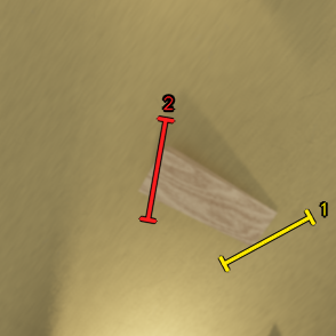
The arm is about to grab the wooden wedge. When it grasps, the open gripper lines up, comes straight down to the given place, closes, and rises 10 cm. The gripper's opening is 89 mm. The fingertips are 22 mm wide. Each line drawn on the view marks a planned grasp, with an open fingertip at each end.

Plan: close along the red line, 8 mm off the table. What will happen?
It's held firmly, and lifts cleanly.
